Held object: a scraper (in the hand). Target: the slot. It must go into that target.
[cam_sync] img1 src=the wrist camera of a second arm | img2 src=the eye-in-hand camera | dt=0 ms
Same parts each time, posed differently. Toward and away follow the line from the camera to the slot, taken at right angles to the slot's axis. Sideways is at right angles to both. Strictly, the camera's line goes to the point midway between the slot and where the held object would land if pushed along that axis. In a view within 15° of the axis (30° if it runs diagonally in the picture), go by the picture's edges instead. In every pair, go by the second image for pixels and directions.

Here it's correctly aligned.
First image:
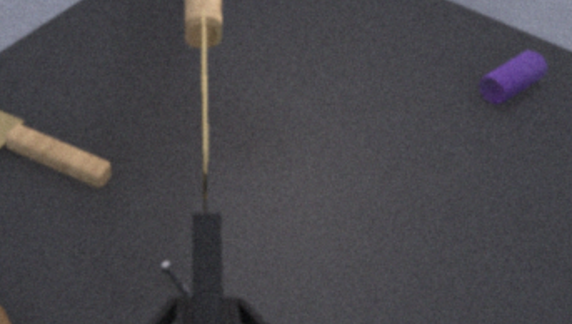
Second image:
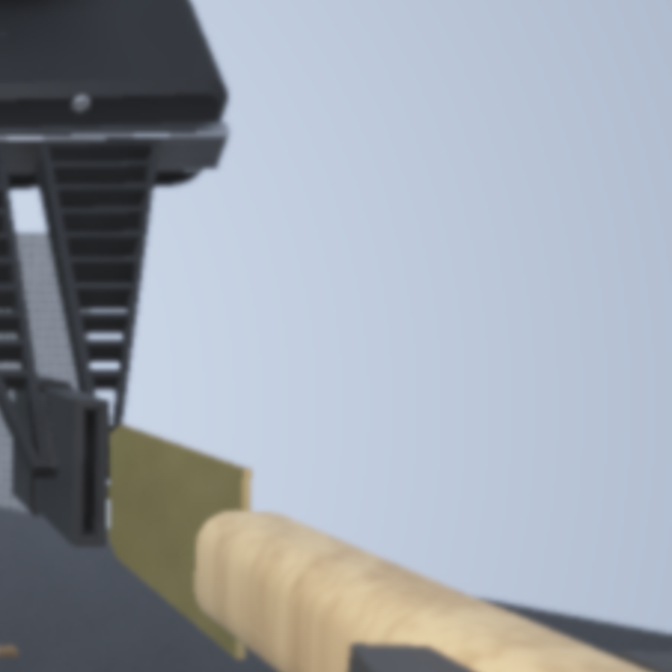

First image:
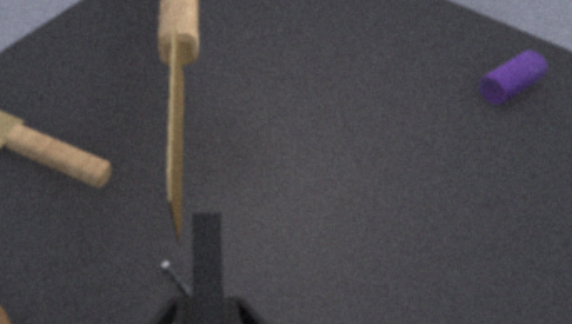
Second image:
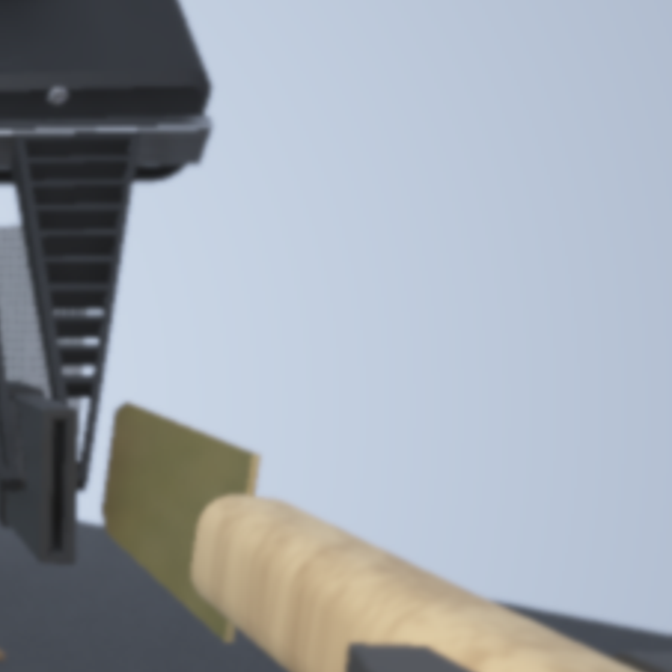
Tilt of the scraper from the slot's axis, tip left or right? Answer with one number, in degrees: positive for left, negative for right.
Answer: 0.2
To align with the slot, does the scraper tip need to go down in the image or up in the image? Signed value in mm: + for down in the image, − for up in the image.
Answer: 6.1
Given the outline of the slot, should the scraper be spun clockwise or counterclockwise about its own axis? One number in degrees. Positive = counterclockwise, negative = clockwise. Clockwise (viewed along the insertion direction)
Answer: 5.2
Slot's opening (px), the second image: (59, 487)
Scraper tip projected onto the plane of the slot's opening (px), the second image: (104, 459)

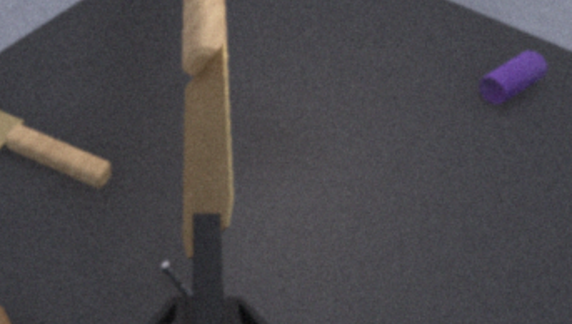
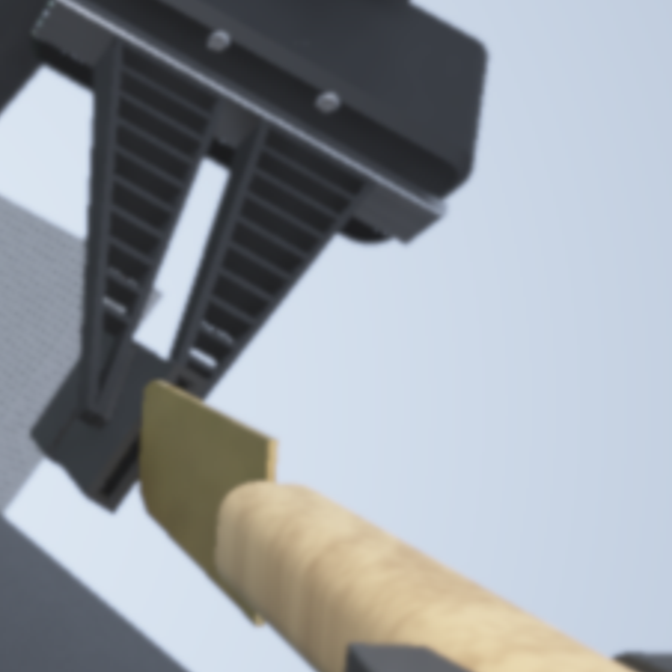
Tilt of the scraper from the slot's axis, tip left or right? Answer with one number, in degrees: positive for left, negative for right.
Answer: 0.0
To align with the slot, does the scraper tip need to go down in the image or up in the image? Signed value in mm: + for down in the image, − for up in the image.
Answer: 0.0
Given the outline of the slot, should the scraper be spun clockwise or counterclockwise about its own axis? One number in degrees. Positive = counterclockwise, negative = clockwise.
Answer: -30.6
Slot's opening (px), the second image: (144, 440)
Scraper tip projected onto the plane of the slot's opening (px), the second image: (142, 439)

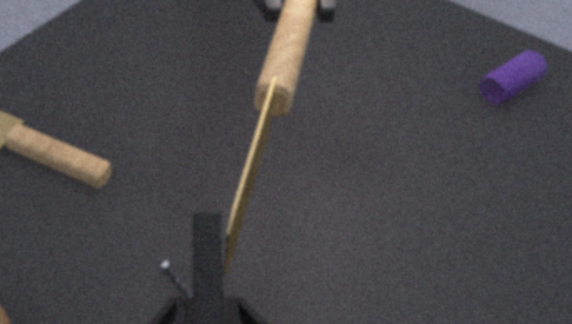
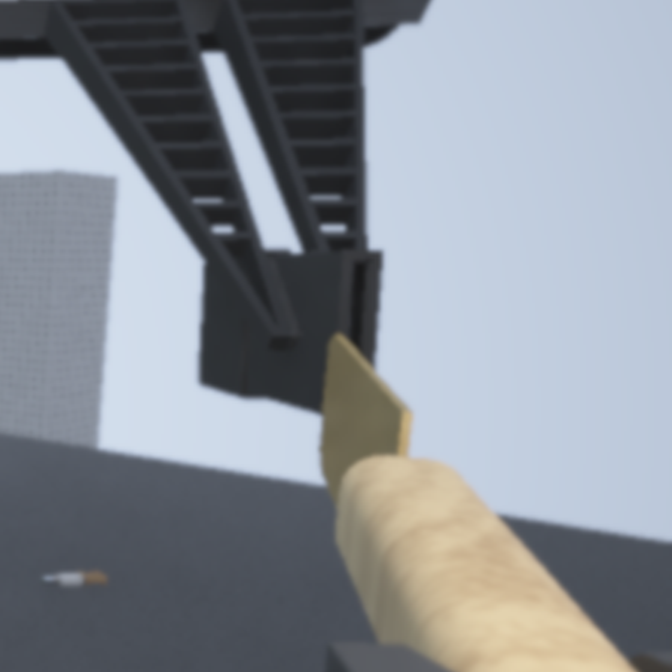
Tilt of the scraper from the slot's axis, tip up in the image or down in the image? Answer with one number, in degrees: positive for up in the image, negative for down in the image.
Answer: 9.0
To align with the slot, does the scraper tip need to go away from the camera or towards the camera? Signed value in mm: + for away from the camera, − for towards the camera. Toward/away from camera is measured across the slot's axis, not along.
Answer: 3.9
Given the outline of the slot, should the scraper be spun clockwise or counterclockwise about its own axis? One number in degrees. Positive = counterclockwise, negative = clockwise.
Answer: 0.0
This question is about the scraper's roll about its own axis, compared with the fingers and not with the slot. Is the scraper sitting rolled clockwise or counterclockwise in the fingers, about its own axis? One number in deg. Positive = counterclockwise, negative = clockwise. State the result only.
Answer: 0.9
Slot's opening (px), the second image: (357, 335)
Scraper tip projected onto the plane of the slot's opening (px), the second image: (320, 394)

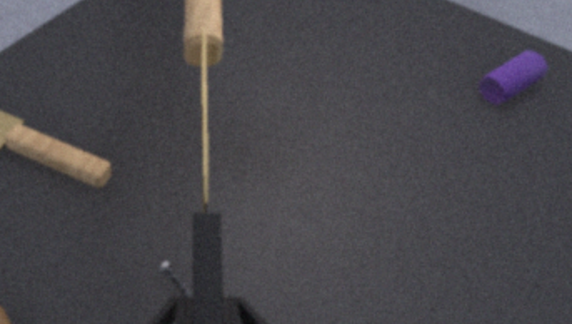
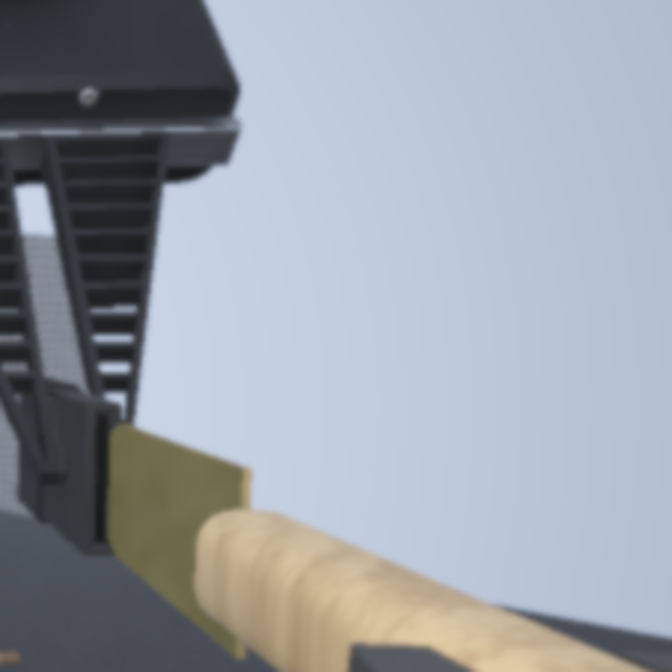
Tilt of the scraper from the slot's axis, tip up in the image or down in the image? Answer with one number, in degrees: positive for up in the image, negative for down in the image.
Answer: 0.2
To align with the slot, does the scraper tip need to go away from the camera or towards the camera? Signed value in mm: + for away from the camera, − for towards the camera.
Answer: 0.0
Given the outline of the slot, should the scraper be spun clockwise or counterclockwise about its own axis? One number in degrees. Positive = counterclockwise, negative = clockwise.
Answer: 0.0
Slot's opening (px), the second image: (102, 479)
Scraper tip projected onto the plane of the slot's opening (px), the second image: (102, 479)
